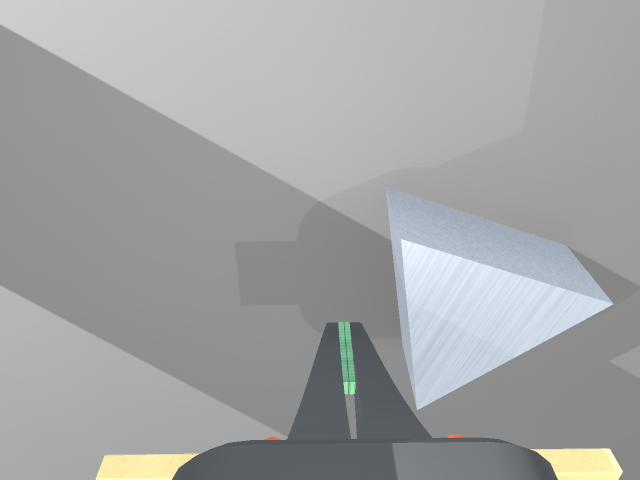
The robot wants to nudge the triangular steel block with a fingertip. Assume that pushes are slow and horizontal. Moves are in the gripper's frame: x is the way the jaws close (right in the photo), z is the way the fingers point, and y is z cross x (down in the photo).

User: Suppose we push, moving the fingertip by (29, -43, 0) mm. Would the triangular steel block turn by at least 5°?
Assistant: Yes.

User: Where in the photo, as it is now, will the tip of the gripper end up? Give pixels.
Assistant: (462, 199)

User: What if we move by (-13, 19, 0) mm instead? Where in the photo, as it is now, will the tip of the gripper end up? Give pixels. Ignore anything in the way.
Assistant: (302, 370)

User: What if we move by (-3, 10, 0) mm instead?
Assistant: (334, 349)
